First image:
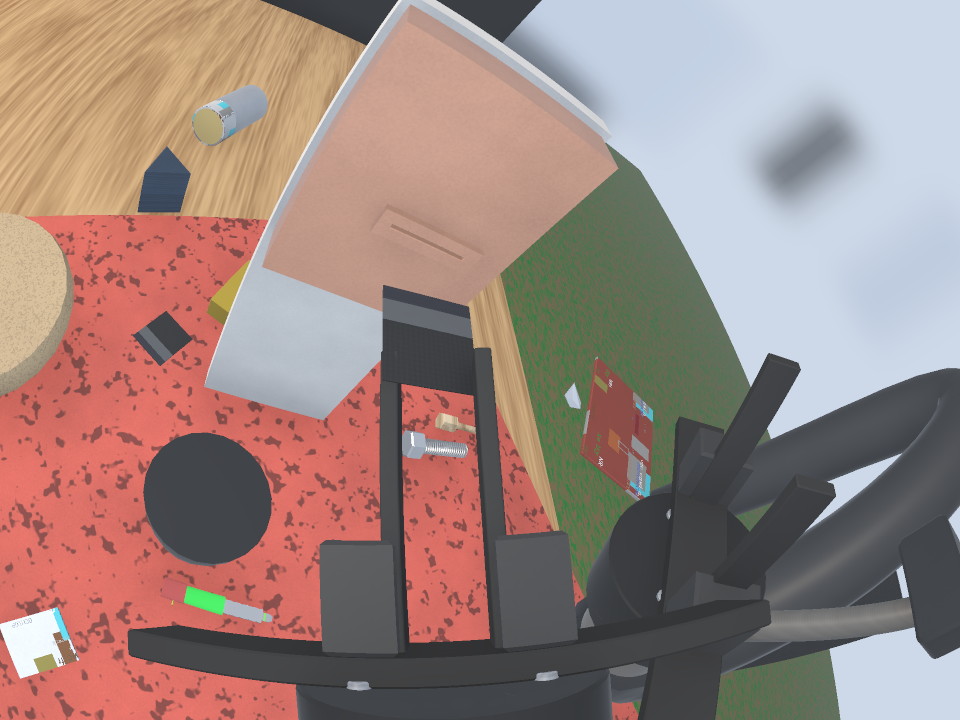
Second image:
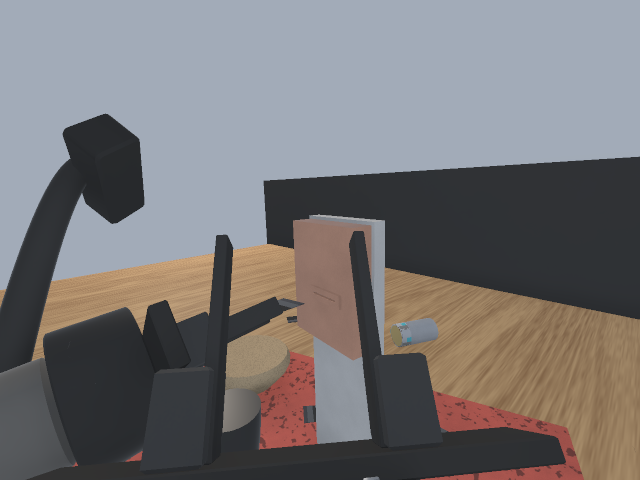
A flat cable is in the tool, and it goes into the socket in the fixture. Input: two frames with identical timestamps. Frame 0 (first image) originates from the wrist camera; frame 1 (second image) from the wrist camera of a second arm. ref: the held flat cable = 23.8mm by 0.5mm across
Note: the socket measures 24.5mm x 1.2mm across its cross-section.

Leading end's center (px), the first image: (427, 296)
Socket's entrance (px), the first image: (428, 243)
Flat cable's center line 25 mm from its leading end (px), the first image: (432, 385)
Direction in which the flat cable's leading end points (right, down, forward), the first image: [-0.11, -0.86, 0.50]
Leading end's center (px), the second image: (293, 300)
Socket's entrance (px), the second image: (323, 296)
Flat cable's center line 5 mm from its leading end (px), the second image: (287, 303)
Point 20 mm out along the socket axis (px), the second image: (299, 303)
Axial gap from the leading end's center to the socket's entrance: 23.1 mm
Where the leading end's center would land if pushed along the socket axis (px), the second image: (321, 292)
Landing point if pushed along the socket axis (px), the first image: (427, 235)
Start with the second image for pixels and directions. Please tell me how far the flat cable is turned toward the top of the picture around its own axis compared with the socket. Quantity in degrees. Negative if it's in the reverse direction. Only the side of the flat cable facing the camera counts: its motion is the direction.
7
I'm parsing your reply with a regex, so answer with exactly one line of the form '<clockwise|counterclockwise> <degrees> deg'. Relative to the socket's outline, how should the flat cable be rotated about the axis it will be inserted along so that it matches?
clockwise 7 deg
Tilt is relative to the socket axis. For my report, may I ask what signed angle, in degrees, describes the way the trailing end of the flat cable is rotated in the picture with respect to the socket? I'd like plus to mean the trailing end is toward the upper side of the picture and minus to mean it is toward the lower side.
-3°
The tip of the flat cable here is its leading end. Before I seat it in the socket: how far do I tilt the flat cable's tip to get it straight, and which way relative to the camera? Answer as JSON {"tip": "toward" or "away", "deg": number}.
{"tip": "toward", "deg": 2}
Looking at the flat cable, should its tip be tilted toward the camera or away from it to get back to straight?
toward
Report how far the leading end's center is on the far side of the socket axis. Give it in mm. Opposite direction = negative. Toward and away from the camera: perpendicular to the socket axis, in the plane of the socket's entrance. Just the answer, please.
0.8
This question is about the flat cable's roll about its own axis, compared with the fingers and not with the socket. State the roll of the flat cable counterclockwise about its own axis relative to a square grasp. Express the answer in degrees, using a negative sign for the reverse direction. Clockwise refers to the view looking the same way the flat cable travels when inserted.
-27
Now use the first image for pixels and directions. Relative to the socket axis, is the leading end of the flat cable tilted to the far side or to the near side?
Near side
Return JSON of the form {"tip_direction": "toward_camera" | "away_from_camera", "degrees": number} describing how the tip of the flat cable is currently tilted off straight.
{"tip_direction": "toward_camera", "degrees": 3}
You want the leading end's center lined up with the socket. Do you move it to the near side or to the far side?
Far side
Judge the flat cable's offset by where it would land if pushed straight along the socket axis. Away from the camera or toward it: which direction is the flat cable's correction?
Away from the camera.
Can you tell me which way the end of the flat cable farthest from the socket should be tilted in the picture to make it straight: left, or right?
Left
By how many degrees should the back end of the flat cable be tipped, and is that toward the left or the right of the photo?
2°, toward the left.
